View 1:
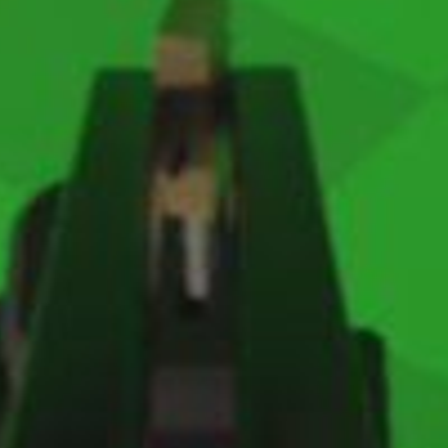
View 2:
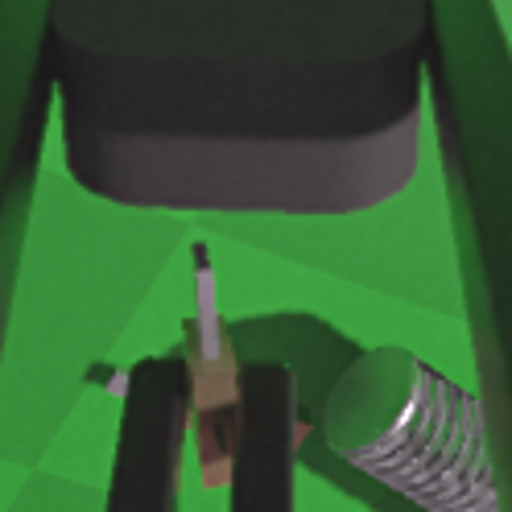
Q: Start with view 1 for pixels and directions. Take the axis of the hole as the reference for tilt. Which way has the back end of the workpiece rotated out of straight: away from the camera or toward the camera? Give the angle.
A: Away from the camera, 7°
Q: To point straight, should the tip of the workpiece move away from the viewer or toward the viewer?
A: away
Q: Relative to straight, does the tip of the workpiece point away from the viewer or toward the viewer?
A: toward
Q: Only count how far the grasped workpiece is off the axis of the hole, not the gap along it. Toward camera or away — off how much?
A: 4.1 mm toward the camera.
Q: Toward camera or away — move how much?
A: 4.1 mm away from the camera.
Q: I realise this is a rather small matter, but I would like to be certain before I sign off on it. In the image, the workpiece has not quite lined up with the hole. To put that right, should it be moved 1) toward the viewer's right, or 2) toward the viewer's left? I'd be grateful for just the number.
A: 2
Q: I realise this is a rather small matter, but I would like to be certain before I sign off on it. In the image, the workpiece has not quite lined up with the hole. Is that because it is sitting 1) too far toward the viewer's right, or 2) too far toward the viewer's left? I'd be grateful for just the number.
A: 1
